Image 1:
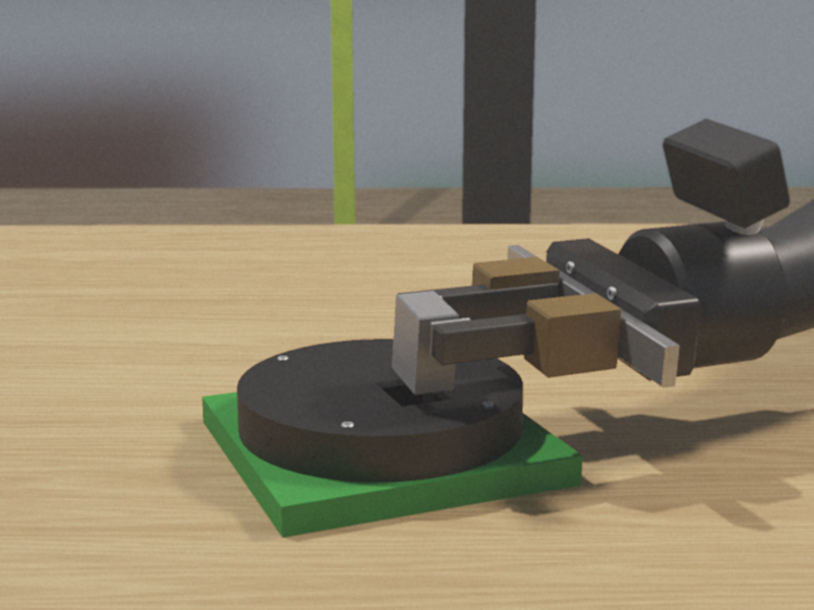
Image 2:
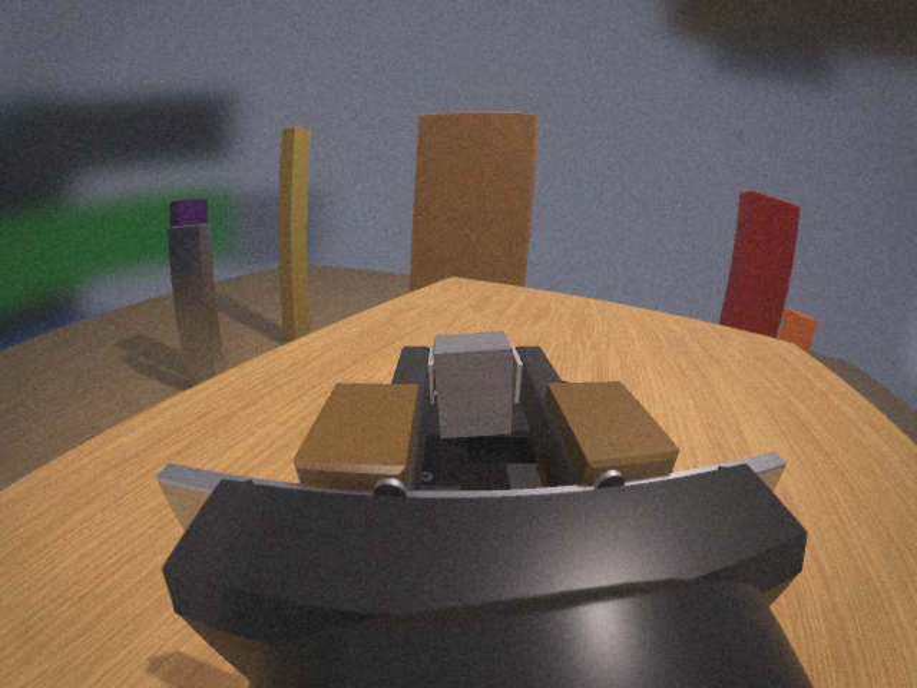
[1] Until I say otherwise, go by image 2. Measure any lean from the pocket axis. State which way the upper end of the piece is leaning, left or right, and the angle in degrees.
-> Left, 7 degrees
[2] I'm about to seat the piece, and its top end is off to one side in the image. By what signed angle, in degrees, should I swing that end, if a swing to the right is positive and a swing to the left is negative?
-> 7°
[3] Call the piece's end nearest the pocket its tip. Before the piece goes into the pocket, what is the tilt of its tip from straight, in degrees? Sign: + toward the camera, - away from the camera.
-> -2°
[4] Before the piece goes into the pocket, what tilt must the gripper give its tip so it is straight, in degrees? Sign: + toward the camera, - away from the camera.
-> +2°
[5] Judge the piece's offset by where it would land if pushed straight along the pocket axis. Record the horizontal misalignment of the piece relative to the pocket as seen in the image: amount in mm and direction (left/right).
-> 11.0 mm left
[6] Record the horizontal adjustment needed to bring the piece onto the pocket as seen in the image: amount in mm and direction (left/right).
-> 11.0 mm right
